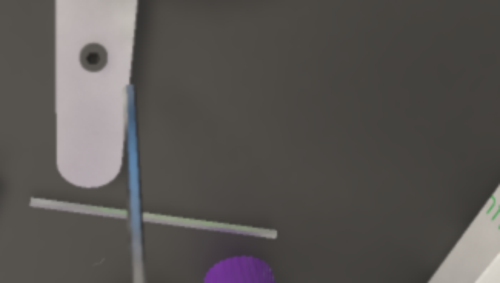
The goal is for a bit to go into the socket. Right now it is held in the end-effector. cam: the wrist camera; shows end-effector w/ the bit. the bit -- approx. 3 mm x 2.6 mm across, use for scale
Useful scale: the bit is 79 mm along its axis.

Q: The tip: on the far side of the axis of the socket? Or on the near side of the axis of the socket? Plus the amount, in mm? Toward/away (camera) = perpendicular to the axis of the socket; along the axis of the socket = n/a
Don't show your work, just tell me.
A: 1 mm to the far side

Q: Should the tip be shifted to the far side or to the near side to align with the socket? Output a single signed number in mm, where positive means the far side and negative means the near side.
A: -1

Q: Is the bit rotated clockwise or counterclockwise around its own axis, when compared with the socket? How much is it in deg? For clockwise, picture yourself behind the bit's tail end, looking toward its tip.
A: Unclear from this view: probably between 9 degrees clockwise and 20 degrees counterclockwise. A closer look or another angle would help.

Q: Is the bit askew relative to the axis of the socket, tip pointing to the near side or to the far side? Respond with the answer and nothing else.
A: near side

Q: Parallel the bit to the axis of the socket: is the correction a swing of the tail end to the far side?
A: no

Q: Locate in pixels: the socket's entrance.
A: (93, 59)

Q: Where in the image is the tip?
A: (129, 88)

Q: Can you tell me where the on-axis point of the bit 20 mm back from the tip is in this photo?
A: (132, 161)

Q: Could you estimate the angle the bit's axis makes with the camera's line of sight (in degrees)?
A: 44

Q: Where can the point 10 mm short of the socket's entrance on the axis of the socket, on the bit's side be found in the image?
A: (93, 80)

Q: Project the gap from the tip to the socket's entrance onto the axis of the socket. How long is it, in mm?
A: 11 mm

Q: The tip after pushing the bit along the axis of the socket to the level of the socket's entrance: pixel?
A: (127, 63)

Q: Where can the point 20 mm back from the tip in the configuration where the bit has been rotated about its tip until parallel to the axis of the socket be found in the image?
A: (133, 141)

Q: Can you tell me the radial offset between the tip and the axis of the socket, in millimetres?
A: 8
